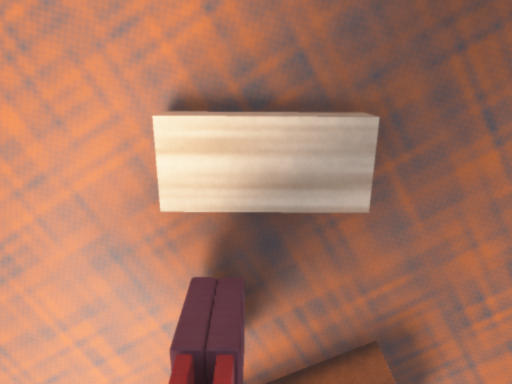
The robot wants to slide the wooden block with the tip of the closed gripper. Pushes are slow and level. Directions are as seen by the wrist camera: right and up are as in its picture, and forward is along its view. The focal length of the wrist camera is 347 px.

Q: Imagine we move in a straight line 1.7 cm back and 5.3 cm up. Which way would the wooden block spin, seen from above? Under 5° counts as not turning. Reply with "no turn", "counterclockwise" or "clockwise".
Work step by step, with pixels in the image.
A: The push goes from [218, 314] to [209, 116].
In the image, it goes mostly up.
The center of mass is at [264, 160].
The push's line passes left of the center of mass.
Pushing up, left of the center of mass, turns it clockwise.
Answer: clockwise
